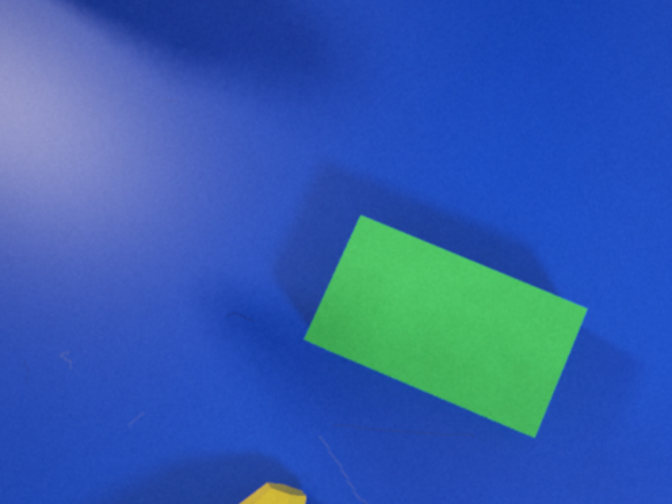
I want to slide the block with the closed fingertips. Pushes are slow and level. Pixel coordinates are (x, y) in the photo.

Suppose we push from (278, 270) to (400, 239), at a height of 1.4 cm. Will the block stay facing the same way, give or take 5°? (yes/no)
no
